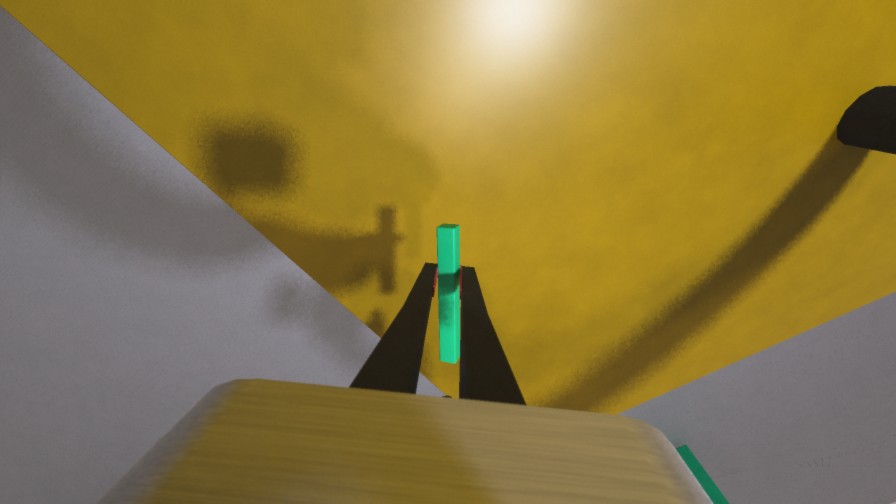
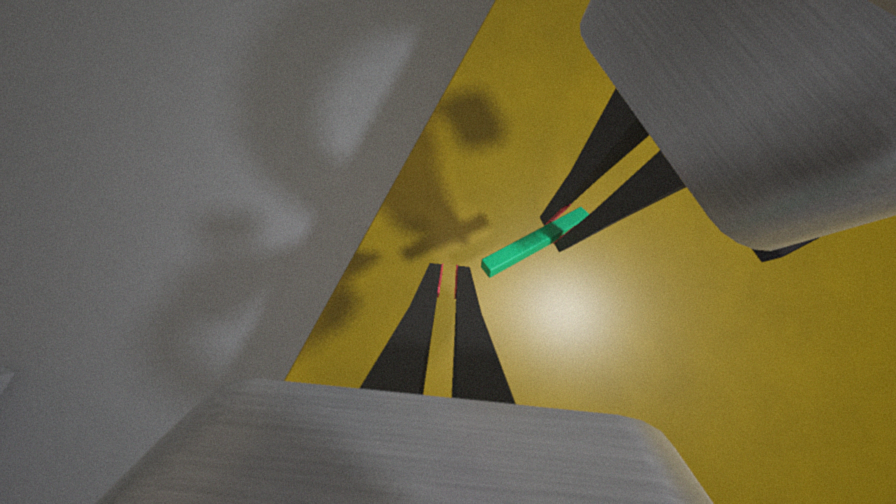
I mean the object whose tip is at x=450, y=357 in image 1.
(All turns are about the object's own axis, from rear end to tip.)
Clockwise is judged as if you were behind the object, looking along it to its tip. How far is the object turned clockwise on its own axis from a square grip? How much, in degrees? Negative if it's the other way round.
+17.0
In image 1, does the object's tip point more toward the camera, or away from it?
Away
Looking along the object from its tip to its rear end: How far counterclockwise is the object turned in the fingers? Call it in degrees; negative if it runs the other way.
+17.0
